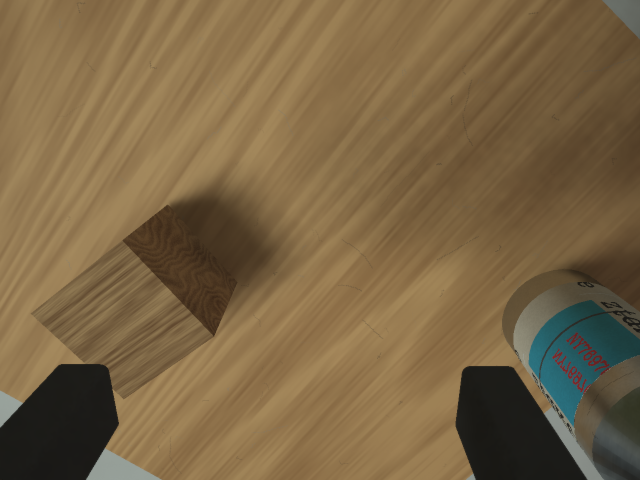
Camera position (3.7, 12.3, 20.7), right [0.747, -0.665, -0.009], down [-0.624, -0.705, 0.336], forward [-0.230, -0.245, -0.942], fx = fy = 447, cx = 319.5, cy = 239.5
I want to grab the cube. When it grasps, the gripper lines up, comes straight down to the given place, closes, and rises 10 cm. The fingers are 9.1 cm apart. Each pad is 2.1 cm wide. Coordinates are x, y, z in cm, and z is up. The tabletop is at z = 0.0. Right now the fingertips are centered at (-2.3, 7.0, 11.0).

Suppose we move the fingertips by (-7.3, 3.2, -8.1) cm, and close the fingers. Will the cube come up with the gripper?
Yes.

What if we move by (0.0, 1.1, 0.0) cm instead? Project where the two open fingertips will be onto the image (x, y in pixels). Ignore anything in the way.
(80, 369) and (432, 371)

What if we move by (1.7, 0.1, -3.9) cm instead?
(196, 291) and (466, 292)

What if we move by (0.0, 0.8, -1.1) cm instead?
(110, 354) and (431, 355)

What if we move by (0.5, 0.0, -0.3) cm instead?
(131, 379) and (469, 381)
